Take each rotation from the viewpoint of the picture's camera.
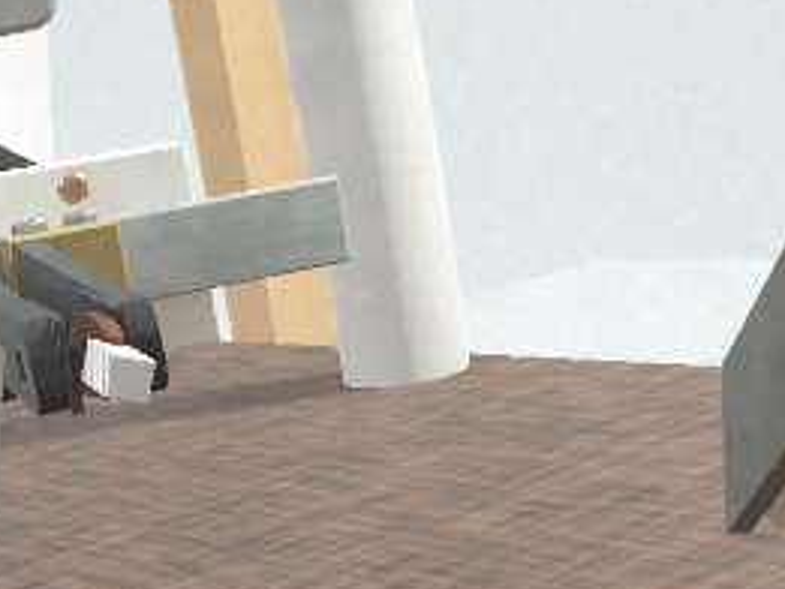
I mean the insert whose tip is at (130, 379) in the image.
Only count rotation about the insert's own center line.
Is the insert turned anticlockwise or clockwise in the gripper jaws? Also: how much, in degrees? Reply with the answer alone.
22° clockwise
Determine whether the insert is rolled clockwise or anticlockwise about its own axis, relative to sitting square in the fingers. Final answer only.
Clockwise
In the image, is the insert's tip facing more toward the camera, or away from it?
Toward
